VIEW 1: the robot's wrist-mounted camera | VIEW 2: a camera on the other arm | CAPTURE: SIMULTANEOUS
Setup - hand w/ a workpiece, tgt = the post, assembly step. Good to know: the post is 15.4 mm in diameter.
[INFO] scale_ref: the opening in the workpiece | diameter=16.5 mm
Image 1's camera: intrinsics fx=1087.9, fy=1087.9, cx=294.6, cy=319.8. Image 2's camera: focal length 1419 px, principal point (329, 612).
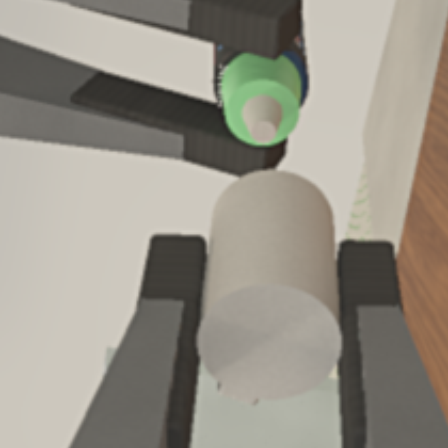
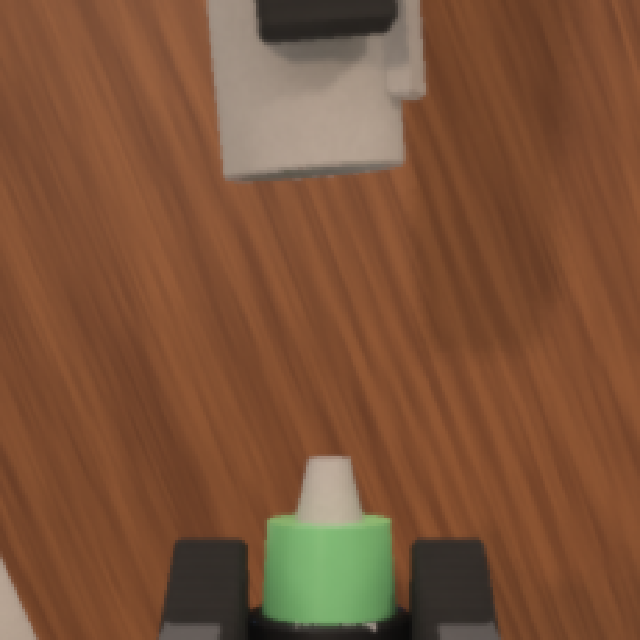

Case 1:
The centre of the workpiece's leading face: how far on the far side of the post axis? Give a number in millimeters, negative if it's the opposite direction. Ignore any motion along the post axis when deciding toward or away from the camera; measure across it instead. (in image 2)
0.6
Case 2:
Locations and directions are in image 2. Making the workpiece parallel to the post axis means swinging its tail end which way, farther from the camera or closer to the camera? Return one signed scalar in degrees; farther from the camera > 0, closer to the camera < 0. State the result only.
3
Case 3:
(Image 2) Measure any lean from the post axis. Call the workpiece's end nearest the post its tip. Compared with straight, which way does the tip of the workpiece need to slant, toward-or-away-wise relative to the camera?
Toward the camera
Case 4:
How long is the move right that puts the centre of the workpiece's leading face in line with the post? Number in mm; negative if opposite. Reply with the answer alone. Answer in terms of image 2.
1.6
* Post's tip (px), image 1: (263, 132)
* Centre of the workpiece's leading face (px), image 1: (272, 223)
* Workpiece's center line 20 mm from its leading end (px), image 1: (270, 293)
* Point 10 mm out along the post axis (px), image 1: (265, 162)
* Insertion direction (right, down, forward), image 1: [-0.05, -0.65, 0.76]
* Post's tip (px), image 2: (329, 458)
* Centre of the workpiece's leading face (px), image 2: (314, 172)
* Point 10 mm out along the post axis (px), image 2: (329, 367)
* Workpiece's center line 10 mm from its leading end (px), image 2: (306, 74)
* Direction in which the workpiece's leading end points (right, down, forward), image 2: [0.08, 0.97, 0.24]
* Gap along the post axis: 30.7 mm
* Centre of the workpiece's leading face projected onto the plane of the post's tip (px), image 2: (315, 457)
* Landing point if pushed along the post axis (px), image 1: (267, 125)
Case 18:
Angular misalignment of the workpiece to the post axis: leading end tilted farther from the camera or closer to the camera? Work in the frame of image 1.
Farther
